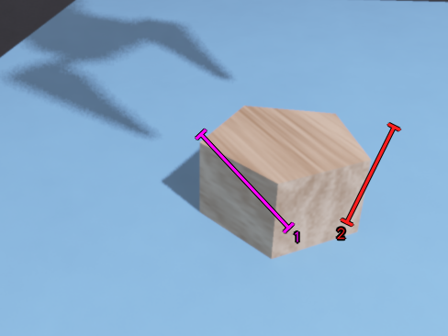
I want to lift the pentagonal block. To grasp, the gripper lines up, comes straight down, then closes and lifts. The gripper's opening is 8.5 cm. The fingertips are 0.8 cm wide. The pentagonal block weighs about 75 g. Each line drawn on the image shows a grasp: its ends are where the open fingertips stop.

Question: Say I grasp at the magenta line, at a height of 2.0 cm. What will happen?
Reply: It's held firmly, and lifts cleanly.
